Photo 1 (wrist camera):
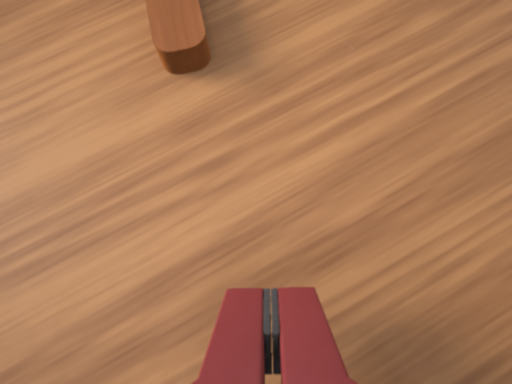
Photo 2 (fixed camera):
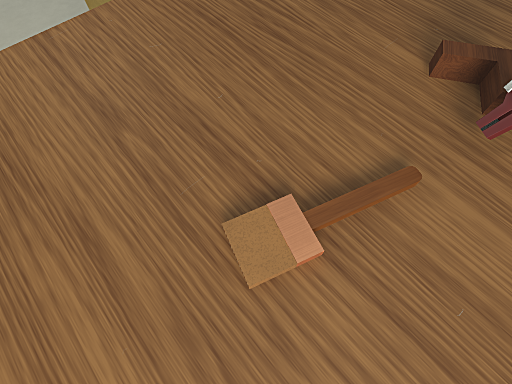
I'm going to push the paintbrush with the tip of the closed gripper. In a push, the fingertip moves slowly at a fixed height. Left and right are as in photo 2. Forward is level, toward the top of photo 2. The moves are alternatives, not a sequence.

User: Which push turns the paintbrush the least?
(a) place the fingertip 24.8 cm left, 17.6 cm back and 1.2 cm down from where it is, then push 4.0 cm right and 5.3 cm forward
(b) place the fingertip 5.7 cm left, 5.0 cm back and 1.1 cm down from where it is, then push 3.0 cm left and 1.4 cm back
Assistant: (b)
